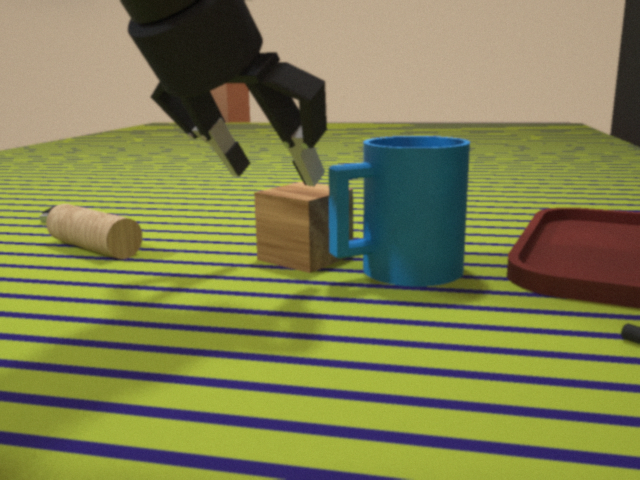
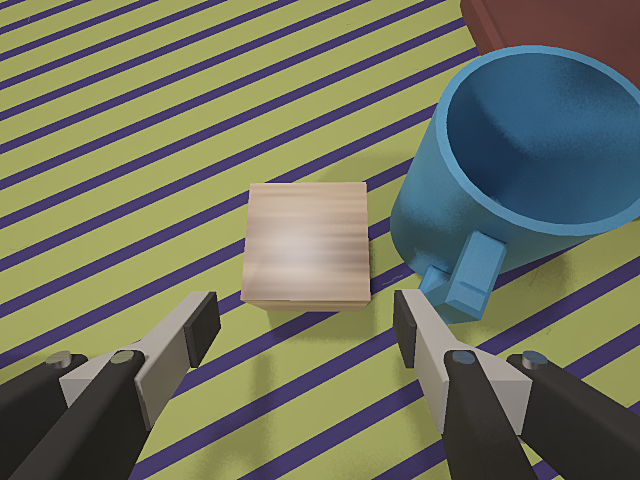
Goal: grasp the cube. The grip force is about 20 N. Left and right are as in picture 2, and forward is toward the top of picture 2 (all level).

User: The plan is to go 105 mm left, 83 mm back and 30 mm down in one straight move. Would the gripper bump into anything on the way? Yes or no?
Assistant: No
